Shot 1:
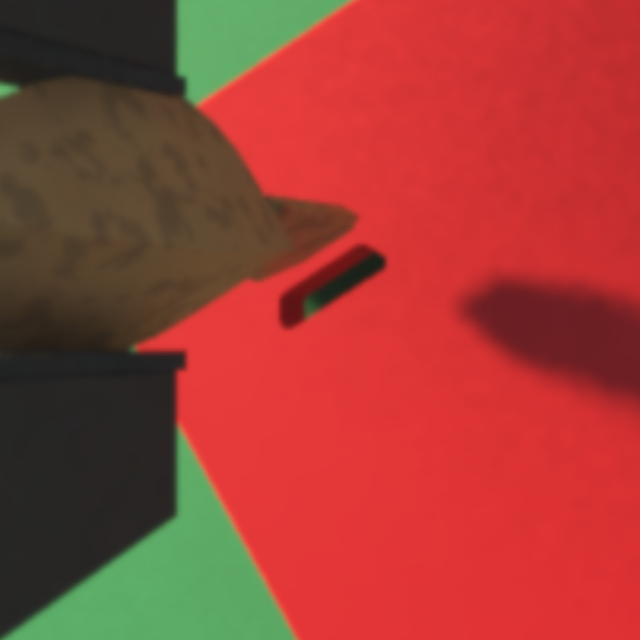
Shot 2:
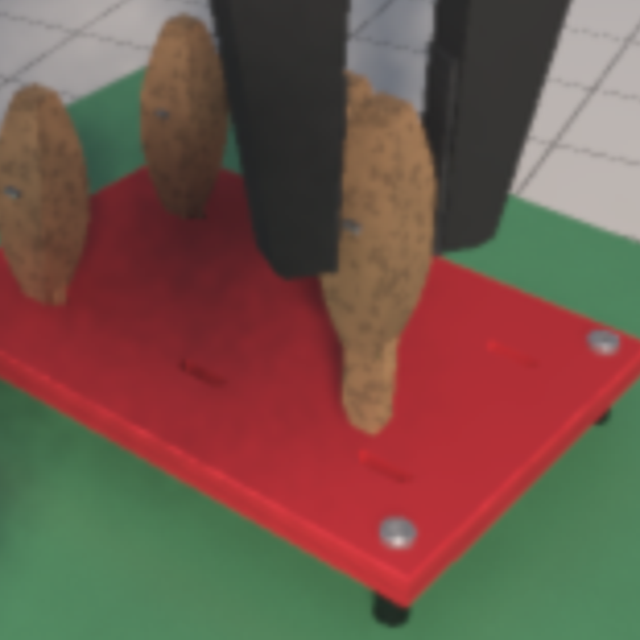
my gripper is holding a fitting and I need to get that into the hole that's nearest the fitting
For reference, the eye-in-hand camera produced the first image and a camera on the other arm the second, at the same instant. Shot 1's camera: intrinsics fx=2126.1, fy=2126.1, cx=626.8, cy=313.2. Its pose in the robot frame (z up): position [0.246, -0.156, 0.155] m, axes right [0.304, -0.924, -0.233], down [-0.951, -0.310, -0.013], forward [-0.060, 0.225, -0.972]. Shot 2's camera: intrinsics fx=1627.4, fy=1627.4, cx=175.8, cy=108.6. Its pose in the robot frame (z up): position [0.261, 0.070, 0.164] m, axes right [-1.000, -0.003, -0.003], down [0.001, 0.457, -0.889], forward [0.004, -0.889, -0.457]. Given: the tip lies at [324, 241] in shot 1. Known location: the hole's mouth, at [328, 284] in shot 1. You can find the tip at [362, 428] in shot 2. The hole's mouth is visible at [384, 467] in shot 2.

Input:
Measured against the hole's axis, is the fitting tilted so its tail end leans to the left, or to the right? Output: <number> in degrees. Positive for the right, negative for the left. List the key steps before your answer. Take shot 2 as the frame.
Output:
Tip at [362, 428]
30 mm back along its center line: [376, 237]
If it were straight, that would be at [374, 238]
The difference has a component of 2.1 px to the right
At about 7.97 px/mm, that's 2.1 / 7.97 = 0.3 mm
Its tail end leans asin(0.3 / 30) = 1° that way, so its tip points to the left
Answer: +1

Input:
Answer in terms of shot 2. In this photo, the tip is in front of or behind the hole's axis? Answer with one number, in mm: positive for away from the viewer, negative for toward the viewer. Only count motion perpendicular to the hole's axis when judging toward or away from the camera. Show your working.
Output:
Shot 2: tip at [362, 428], hole at [384, 467]
Shot 1: tip at [324, 241], hole at [328, 284]
Let g be the gap along the axis, d the offset away from shot 2's camera, and s the offset to the right in shot 2
s ≈ -3.2 mm
In shot 2 it looks 4.9 mm out along the axis: 0.77 g + 0.63 d + 0.01 s = 4.9
In shot 1 it looks 0.5 mm out along the axis: 0.37 g - 0.86 d + 0.35 s = 0.5
Solving: g = 5.9 mm, d = 0.6 mm
Answer: +0.6

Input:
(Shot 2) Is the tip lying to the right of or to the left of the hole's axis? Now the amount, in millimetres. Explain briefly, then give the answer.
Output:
Tip at [362, 428], hole at [384, 467]
Gap along the axis ≈ 5.8 mm
Pushed straight in, it lands at [360, 462]
Its miss has a component of 23.6 px to the left
Scale that way ≈ 7.41 px/mm
Offset = 23.6 / 7.41 = 3.2 mm
Answer: Left, 3.2 mm
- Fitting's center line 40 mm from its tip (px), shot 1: [12, 213]
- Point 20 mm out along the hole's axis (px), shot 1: [202, 275]
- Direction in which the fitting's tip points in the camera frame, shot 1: [0.23, 0.00, 0.97]
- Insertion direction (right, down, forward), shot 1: [0.23, 0.01, 0.97]
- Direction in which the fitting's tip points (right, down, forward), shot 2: [-0.01, 0.89, 0.45]
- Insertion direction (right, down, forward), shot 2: [0.00, 0.89, 0.46]
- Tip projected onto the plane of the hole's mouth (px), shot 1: [356, 245]
